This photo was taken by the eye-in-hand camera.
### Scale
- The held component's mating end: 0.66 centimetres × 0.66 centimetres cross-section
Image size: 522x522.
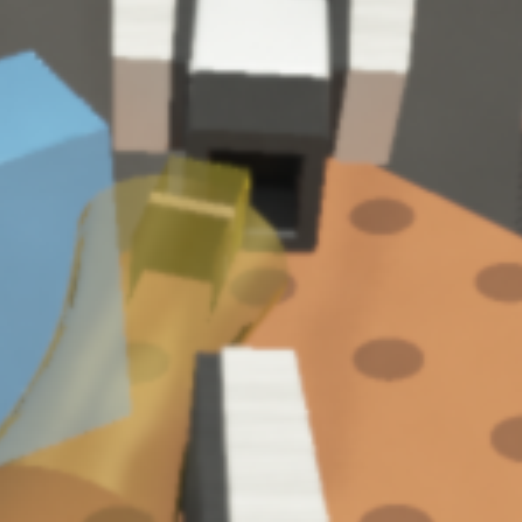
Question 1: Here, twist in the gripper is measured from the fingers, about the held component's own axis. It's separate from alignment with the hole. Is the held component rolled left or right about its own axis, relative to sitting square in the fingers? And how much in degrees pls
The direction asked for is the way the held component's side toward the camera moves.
Left, 0.3 deg

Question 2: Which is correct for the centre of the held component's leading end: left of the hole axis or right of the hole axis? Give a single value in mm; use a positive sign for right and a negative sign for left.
-3.7

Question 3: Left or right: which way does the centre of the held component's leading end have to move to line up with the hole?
Right

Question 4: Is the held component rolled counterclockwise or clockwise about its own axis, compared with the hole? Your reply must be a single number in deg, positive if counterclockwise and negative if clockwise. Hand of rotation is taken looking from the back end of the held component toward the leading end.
-1.0

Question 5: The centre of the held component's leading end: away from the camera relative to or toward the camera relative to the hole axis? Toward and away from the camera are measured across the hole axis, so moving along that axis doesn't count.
Toward

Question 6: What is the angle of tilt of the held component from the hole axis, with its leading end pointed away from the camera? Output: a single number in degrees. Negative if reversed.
-1.0

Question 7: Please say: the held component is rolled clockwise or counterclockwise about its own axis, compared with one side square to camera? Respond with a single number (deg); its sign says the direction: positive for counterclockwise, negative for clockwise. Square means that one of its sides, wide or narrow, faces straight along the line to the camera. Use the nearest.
15.6

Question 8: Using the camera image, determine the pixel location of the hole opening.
(253, 193)

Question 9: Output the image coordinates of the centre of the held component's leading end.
(207, 196)

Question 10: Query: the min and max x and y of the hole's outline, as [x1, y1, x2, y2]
[205, 151, 302, 233]

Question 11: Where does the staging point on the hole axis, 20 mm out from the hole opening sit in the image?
(248, 342)

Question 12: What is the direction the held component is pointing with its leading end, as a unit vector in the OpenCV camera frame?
[0.29, -0.70, 0.66]

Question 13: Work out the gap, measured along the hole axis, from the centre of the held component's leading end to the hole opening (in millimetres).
4.1 mm

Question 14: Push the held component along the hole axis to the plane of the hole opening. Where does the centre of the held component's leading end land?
(209, 168)
